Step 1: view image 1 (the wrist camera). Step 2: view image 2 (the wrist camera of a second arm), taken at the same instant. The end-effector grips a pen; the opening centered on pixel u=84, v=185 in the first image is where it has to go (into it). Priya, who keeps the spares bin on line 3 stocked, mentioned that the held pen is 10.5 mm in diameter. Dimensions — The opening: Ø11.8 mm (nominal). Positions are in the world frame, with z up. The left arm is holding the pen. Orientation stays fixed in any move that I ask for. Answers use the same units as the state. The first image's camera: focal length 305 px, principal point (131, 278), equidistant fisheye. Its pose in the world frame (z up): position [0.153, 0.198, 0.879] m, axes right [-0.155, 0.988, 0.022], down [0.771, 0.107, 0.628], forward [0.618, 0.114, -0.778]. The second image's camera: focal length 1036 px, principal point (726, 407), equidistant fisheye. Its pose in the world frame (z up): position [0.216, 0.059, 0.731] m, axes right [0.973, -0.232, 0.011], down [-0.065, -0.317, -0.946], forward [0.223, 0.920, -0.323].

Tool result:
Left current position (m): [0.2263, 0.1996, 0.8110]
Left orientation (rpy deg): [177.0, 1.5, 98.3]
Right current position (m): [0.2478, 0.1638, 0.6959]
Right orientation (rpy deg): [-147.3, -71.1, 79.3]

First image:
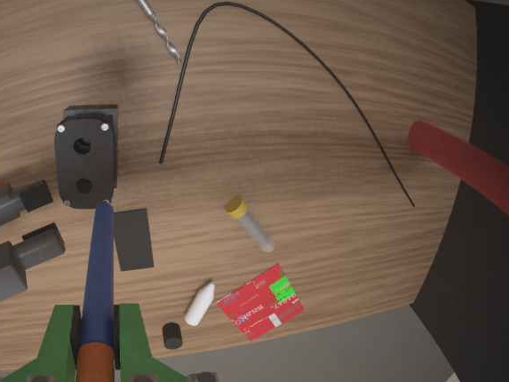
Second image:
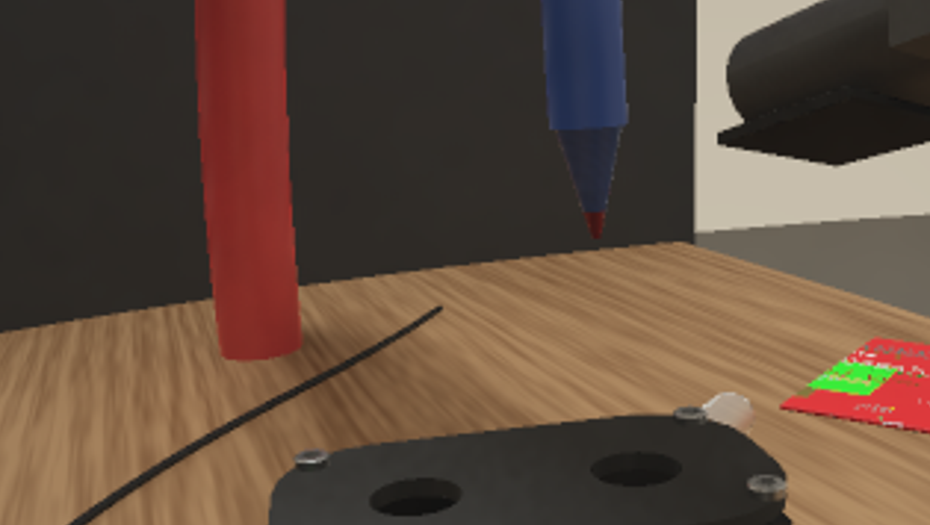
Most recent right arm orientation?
[-147.3, -71.1, 79.3]
